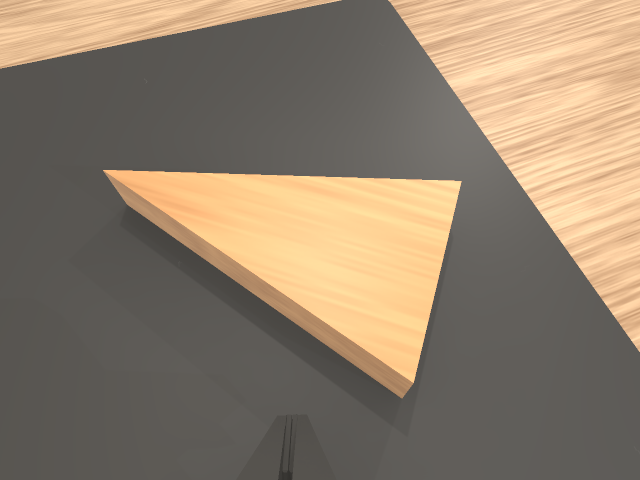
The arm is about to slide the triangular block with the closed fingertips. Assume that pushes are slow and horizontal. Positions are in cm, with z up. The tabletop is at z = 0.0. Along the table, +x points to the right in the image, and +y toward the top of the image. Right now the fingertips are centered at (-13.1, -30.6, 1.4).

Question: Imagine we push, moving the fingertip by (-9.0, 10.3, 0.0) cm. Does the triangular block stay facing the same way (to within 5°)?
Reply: Yes
